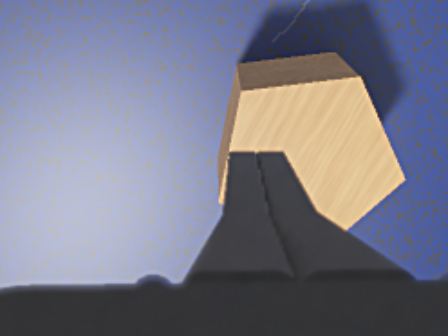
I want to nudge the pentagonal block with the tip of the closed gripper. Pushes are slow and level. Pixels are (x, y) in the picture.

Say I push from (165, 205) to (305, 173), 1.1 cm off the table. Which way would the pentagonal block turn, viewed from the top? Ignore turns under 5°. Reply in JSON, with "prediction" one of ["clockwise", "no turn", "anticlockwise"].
{"prediction": "anticlockwise"}
